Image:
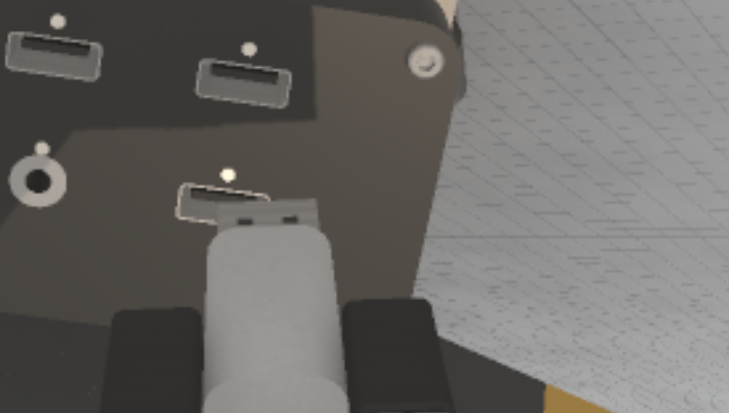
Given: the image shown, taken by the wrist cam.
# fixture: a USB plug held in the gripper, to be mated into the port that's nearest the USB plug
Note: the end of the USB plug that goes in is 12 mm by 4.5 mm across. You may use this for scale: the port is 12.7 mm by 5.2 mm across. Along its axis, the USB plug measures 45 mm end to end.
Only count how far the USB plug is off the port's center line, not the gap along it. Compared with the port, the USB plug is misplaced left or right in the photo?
Right
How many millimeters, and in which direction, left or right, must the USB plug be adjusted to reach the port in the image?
2.7 mm, left
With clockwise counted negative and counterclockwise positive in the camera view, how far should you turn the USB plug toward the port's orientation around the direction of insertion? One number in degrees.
-11°
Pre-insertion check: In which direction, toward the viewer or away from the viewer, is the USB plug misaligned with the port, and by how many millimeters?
Away from the viewer, 2.2 mm
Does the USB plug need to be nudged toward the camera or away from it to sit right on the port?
Toward it
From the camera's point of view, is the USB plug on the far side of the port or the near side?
The far side
